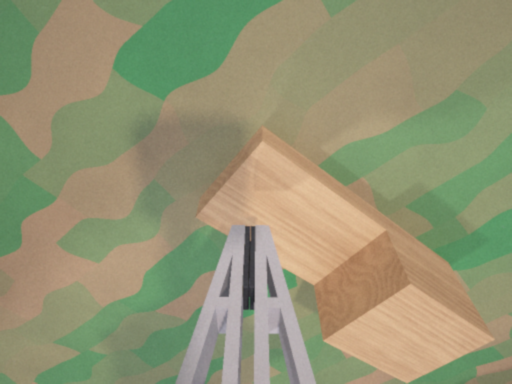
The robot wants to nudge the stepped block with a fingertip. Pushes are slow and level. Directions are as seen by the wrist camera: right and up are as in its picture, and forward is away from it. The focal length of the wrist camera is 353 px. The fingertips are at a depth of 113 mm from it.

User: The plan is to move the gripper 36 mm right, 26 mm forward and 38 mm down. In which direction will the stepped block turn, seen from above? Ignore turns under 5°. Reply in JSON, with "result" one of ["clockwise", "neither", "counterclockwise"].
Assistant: {"result": "counterclockwise"}

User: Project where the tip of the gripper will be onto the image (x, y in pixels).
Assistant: (344, 324)

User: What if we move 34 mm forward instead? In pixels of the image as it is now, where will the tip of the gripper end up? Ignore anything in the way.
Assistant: (251, 226)

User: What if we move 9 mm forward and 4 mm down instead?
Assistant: (251, 244)

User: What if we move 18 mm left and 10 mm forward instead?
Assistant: (200, 233)

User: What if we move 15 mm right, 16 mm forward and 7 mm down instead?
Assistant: (292, 250)
